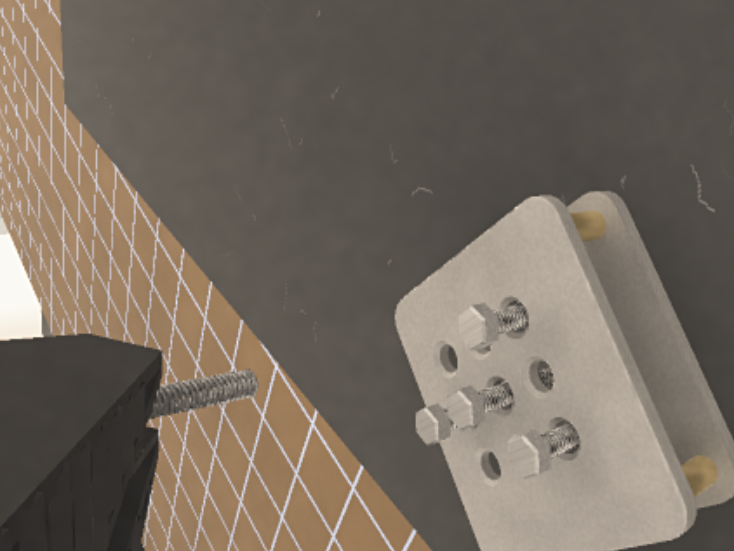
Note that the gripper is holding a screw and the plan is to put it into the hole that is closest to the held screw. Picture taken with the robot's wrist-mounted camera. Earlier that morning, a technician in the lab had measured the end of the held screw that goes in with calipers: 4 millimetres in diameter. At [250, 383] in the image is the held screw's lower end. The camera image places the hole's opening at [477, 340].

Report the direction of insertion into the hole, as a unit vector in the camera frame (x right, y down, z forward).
[0.70, -0.16, 0.70]
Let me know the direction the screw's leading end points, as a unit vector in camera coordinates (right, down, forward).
[0.60, -0.09, 0.80]
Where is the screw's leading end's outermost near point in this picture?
[258, 381]
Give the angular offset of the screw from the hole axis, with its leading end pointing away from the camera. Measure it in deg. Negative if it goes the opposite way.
9
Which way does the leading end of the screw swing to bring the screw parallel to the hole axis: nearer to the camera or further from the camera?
nearer
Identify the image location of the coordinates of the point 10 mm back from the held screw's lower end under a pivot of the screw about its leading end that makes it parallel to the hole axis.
[173, 402]
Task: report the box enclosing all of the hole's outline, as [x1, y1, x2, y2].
[467, 324, 487, 355]
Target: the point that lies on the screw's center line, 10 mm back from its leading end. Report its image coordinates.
[177, 397]
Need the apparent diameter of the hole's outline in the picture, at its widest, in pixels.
31 px
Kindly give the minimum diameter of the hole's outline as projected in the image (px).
20 px
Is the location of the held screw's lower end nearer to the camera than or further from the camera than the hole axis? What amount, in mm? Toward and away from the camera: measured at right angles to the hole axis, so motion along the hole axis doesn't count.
further, 2 mm
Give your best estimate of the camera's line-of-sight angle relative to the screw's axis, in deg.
60°
